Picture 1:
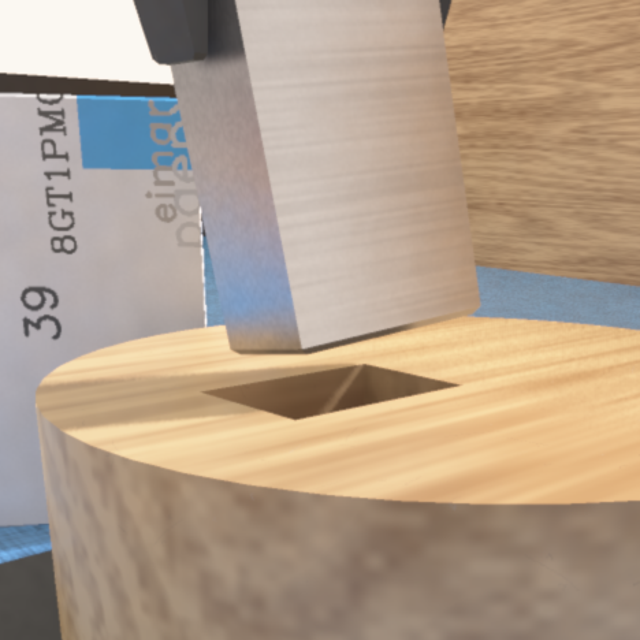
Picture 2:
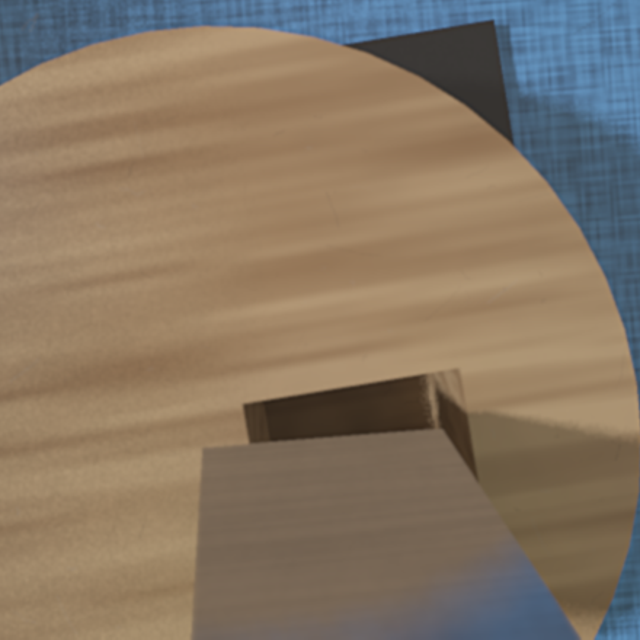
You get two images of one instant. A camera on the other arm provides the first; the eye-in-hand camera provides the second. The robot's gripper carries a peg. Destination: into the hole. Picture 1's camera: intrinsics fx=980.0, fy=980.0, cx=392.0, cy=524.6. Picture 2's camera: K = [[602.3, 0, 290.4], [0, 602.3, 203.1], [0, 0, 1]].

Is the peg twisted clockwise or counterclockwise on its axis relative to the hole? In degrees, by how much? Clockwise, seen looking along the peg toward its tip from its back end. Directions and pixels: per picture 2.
clockwise, 8°

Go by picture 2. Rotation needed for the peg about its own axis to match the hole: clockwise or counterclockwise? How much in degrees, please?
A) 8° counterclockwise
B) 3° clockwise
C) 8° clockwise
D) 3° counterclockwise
A

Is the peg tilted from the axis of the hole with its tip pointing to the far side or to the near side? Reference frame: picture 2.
near side

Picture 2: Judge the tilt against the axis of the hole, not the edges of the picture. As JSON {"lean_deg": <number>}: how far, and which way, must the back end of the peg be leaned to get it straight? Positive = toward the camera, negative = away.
{"lean_deg": 10}

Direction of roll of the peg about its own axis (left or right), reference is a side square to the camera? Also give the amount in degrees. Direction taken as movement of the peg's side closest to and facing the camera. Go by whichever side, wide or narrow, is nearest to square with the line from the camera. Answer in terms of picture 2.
right, 12°

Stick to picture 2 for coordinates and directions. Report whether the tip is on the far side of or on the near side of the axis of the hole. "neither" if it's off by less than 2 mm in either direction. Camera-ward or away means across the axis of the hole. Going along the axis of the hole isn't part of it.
far side
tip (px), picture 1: (356, 334)
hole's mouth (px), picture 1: (334, 388)
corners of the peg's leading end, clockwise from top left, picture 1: (240, 355), (397, 318), (472, 314), (306, 355)
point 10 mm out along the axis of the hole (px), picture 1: (334, 329)
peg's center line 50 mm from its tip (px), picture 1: (301, 20)
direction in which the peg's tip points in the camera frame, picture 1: [0.16, 0.94, 0.28]
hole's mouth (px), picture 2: (362, 457)
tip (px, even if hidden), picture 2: (324, 504)
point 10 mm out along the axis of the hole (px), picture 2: (370, 486)
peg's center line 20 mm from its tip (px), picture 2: (350, 611)
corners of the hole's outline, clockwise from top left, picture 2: (242, 403), (460, 367), (483, 512), (266, 547)
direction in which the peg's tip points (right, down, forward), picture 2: [-0.11, -0.17, 0.98]
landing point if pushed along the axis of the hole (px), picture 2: (321, 480)
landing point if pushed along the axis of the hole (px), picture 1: (356, 379)

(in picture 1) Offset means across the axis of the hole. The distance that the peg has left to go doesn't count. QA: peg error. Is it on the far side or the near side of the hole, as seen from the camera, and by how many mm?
Far side, 7.1 mm

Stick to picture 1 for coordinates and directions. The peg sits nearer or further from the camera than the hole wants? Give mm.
Further, 7.1 mm.

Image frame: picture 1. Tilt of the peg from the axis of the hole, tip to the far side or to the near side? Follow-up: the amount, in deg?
near side, 4°
